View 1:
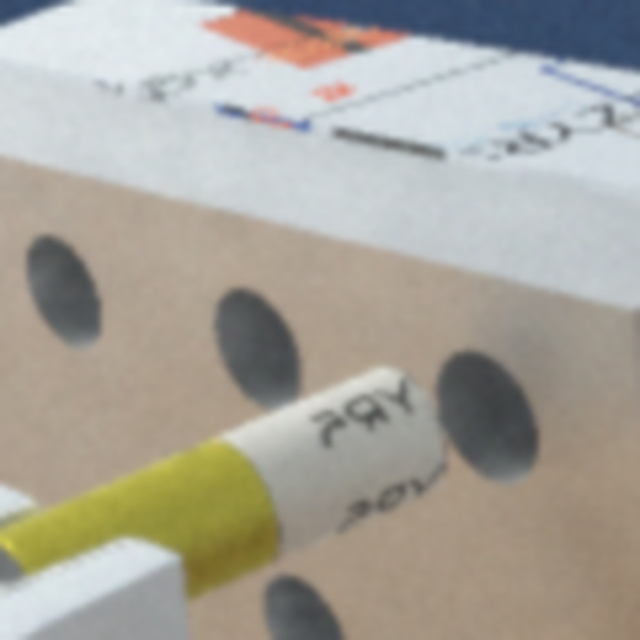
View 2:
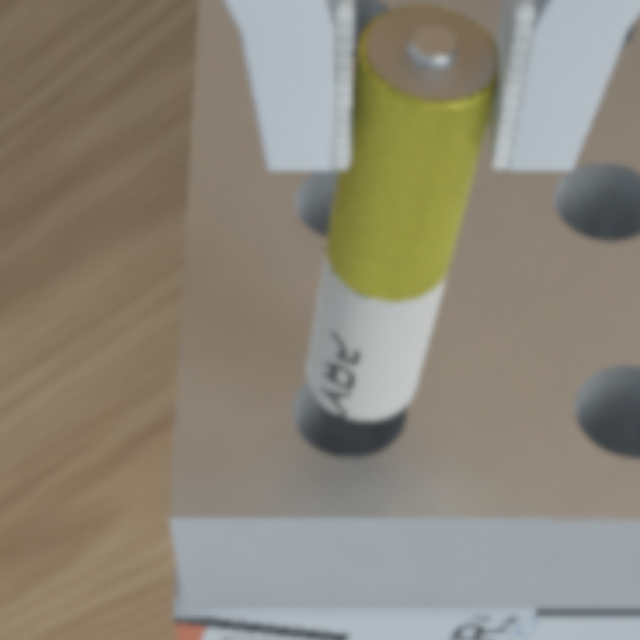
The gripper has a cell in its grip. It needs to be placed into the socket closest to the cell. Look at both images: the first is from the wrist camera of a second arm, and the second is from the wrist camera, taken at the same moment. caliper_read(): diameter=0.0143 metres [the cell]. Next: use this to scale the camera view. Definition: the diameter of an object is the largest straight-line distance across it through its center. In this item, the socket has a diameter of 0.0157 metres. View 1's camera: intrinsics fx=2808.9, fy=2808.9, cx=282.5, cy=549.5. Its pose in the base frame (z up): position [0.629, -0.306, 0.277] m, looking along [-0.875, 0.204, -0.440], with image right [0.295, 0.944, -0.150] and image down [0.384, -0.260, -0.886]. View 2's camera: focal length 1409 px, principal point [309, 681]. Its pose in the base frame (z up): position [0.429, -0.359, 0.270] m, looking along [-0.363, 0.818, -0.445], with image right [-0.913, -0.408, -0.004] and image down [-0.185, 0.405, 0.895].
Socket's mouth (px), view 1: [486, 417]
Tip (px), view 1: [408, 428]
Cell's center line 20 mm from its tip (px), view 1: [257, 495]
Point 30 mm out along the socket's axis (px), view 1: [283, 524]
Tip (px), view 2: [360, 377]
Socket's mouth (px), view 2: [350, 410]
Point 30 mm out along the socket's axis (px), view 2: [355, 253]
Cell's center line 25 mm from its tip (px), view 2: [391, 237]
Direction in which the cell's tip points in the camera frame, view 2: [-0.11, 0.44, 0.89]
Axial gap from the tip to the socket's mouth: 10.3 mm
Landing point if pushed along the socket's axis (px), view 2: [358, 426]
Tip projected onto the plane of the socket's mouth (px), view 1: [476, 393]
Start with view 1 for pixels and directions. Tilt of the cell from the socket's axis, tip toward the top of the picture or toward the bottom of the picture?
Down
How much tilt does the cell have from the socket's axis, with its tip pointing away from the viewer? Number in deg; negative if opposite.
-5.4
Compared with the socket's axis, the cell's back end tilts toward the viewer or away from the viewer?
Away
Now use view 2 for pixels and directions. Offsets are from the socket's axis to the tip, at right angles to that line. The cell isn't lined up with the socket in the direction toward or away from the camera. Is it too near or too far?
Too near
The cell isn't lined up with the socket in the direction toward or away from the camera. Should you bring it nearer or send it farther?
Farther
